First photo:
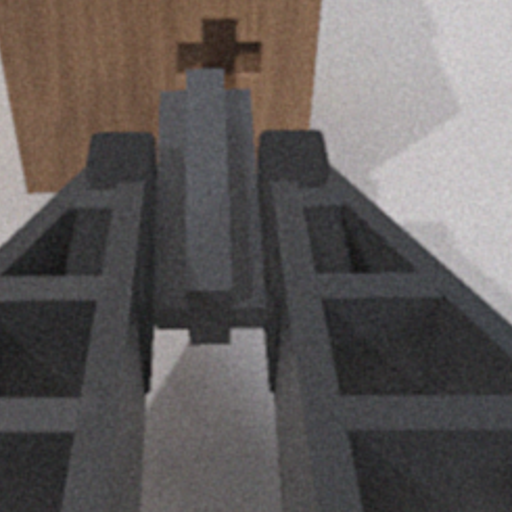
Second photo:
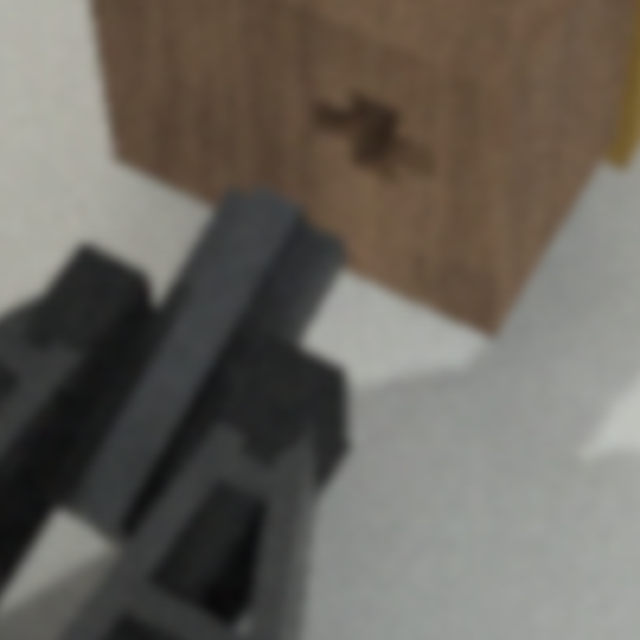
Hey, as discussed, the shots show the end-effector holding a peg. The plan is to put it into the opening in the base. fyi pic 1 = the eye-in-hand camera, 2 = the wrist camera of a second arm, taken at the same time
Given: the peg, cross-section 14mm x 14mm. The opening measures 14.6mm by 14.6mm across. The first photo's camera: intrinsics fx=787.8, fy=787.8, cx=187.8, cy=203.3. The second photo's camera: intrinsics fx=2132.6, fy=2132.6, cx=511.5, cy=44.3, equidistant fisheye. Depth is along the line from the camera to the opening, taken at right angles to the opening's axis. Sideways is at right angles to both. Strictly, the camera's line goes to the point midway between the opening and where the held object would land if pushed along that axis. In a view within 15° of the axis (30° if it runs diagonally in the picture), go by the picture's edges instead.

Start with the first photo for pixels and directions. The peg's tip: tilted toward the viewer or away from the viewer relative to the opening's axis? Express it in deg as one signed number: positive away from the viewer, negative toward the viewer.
-12

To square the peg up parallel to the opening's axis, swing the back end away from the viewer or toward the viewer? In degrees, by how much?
toward, 12°

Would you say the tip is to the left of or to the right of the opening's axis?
left

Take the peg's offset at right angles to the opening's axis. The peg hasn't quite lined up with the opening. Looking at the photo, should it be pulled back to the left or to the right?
It should be pulled back to the right.

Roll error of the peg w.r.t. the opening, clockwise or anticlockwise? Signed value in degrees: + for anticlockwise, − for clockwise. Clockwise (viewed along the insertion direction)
0

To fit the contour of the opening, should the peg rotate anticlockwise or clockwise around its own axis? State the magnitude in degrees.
0°
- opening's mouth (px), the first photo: (219, 59)
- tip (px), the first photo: (205, 102)
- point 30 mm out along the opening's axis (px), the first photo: (223, 166)
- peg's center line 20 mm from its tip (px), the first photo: (207, 202)
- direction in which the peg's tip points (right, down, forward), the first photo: [0.00, -0.79, 0.61]
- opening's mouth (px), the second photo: (371, 141)
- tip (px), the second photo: (289, 221)
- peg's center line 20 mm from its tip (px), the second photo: (197, 379)
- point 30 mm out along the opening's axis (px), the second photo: (230, 346)
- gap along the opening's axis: 13.7 mm
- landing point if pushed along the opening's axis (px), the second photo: (352, 131)
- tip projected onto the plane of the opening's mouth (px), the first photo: (204, 58)
